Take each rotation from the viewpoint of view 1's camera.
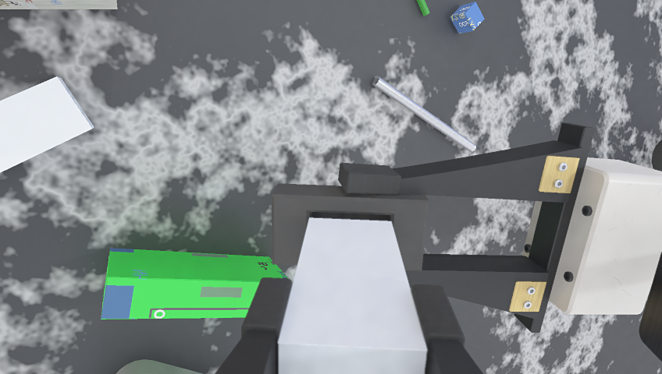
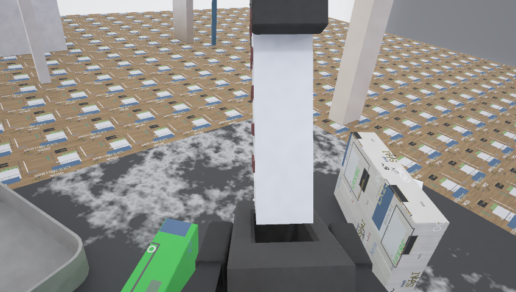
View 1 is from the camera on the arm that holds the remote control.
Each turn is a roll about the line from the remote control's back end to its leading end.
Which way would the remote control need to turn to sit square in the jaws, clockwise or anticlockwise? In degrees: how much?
0°
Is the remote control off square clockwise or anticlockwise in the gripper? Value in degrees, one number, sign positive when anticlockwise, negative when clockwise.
0
